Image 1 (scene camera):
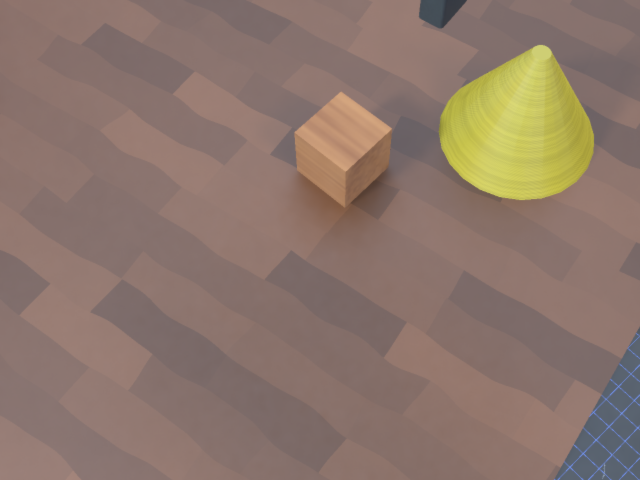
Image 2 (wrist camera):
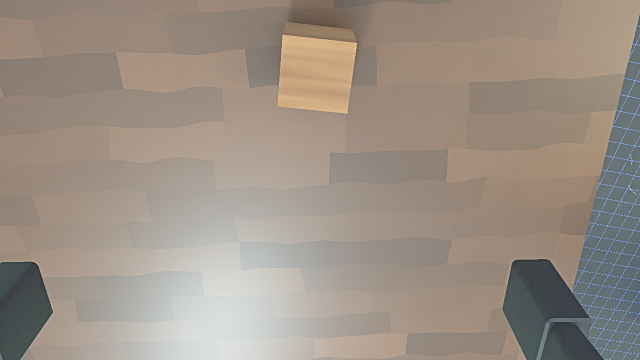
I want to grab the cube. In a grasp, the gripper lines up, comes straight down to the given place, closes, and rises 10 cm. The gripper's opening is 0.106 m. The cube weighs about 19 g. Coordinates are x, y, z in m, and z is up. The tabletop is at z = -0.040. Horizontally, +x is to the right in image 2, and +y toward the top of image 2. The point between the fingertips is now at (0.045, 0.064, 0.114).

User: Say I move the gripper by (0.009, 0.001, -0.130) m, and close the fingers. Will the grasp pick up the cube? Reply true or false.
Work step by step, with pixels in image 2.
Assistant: Open fingertips: (203, 104) and (432, 103)
Their height above the table: 0.024 m
Way in: clear.
The fingers overlap it by 0.008 m from their tips.
Width at the pads: 0.031 m
Once gripped, the pads press on it head-on.
Weight: about 19 g
Center of mass: (316, 66), 0.014 m horizontally from the middle of where it's gripped
The pads can hold that.
Answer: true
